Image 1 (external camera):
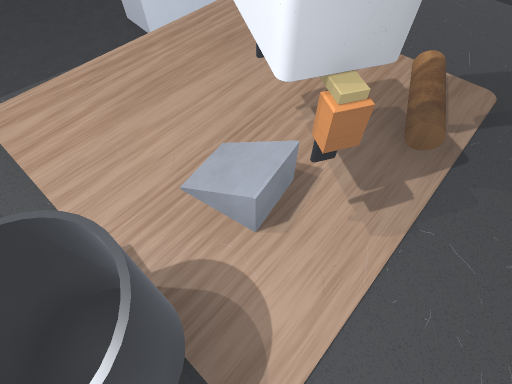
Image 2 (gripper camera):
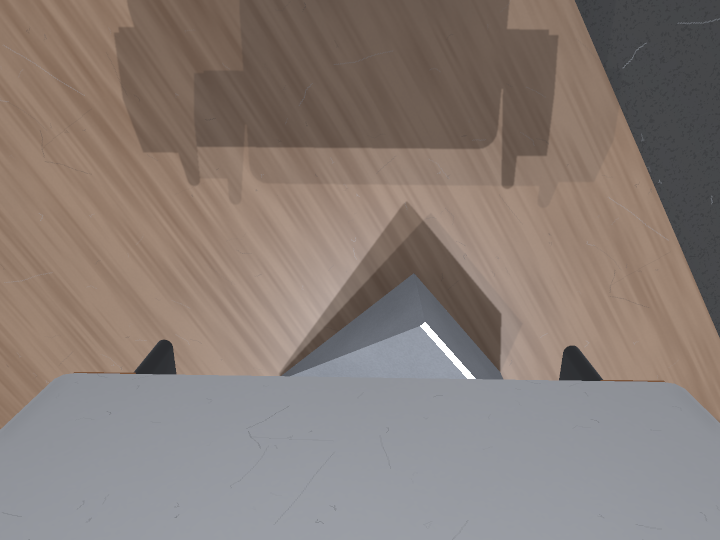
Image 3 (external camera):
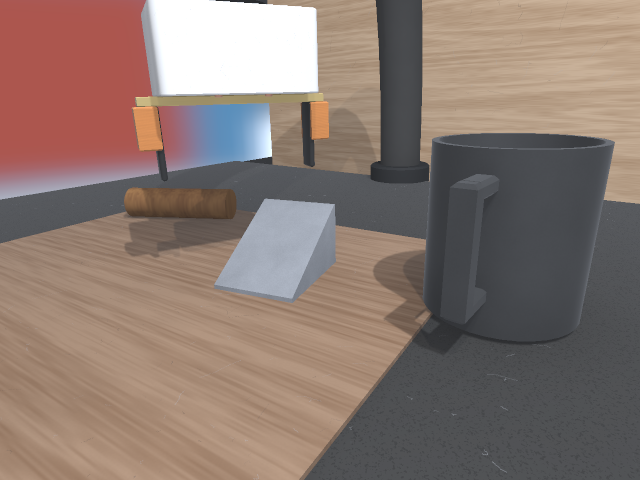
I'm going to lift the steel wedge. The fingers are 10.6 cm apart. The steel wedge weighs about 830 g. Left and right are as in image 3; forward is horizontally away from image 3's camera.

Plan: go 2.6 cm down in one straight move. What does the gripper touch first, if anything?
Nothing
